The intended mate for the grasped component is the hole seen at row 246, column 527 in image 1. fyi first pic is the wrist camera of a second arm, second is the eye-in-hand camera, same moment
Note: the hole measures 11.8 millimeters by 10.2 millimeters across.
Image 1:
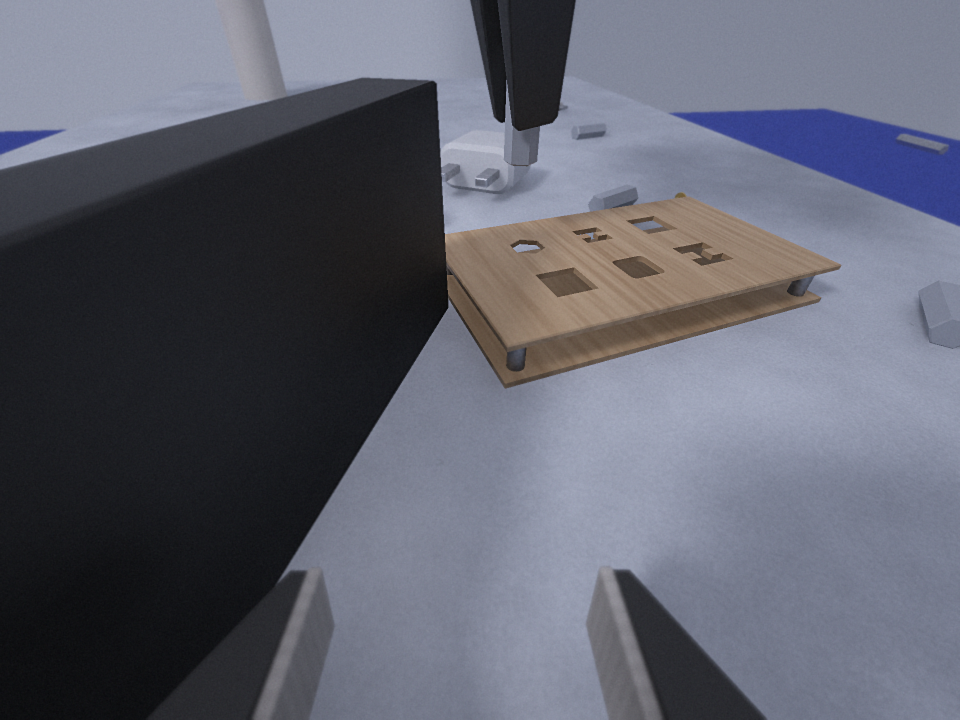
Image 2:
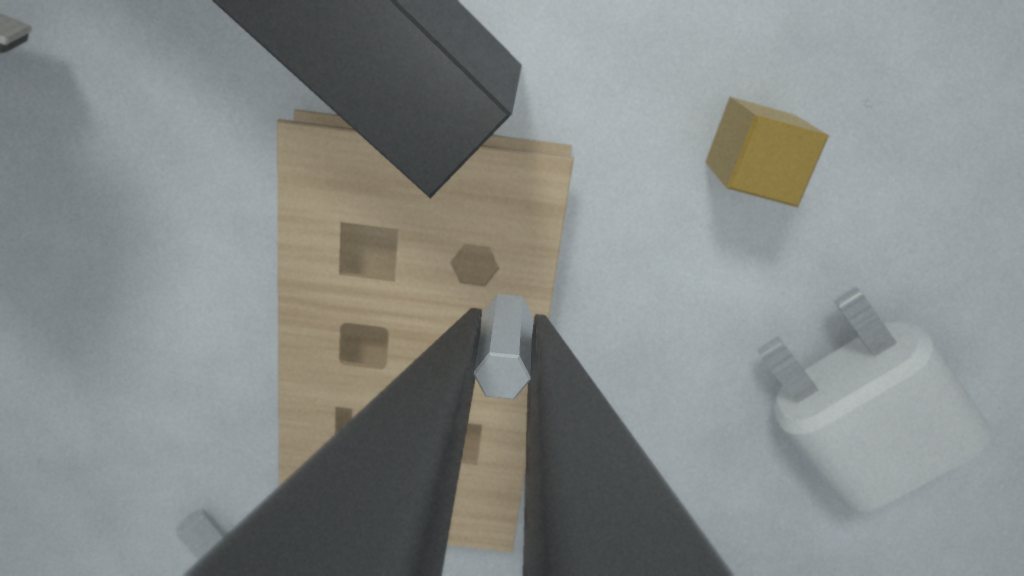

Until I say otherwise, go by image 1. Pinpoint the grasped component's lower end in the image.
(520, 162)

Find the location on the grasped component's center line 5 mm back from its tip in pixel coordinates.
(521, 144)

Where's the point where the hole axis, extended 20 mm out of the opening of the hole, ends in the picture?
(532, 184)

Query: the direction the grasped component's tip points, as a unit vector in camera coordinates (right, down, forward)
[0.00, 0.77, 0.64]

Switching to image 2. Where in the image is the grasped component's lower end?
(508, 314)

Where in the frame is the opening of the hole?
(474, 265)

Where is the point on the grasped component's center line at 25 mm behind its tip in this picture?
(502, 374)

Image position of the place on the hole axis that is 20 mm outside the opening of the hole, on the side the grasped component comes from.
(466, 300)

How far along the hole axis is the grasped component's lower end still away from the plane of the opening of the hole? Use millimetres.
24 mm

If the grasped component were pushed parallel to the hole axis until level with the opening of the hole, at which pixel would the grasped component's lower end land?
(512, 270)

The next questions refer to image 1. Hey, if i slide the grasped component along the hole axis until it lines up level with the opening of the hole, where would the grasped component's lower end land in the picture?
(515, 235)

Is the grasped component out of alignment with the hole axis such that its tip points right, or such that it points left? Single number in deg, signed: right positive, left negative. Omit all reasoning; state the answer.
0

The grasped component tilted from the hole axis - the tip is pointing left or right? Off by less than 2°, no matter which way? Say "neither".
neither

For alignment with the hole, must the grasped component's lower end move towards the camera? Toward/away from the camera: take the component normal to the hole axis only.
yes

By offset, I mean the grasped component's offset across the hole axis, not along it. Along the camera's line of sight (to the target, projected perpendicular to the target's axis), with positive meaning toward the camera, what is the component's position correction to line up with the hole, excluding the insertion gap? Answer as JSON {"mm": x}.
{"mm": 8}

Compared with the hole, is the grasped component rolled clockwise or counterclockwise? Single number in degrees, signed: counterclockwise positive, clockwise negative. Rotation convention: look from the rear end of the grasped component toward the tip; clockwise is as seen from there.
+2

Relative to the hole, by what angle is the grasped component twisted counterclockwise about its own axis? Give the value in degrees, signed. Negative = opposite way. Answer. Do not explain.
+2

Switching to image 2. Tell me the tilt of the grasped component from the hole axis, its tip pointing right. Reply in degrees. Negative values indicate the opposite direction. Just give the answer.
0
